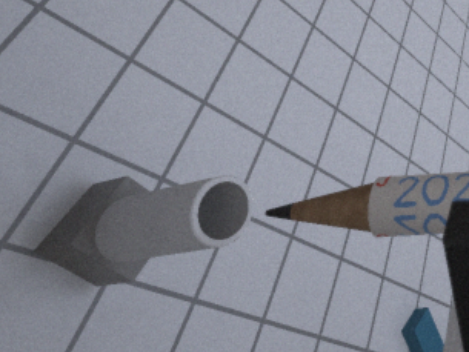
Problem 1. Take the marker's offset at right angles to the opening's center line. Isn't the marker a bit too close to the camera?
Yes
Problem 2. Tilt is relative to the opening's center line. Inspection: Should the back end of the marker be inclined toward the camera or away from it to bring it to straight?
The back end should be inclined 20.1° toward the camera.
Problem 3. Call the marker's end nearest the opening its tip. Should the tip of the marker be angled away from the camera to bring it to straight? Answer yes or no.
yes
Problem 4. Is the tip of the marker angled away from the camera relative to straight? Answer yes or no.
no
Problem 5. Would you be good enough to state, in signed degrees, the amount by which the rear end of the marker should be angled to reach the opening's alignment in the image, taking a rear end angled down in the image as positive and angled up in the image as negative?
-6.5°
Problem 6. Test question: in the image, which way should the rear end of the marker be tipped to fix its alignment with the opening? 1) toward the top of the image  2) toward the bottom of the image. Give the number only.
1
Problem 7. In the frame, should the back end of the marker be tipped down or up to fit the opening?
up
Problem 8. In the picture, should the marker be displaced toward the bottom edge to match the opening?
No
